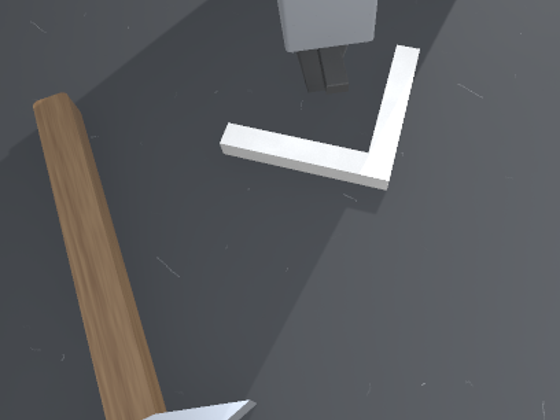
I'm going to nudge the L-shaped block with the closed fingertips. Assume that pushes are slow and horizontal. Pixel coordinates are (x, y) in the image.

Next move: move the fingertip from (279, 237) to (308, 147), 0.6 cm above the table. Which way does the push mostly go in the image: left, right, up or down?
up

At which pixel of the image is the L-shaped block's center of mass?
(347, 131)

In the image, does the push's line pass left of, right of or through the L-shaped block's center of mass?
Left of it

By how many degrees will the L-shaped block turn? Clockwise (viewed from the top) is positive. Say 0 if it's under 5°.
9
